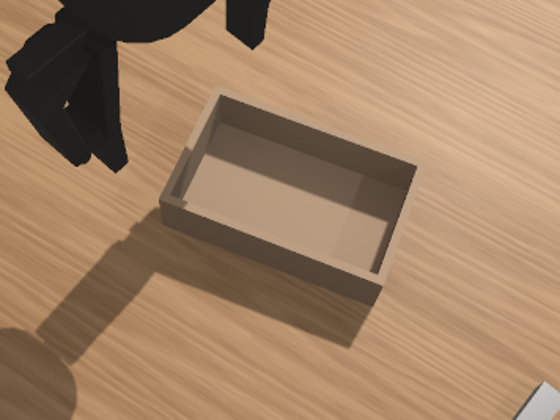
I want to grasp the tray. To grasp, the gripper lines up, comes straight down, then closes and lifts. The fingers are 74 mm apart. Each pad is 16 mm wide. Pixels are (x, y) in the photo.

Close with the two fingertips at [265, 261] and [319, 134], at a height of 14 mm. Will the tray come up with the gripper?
Yes.
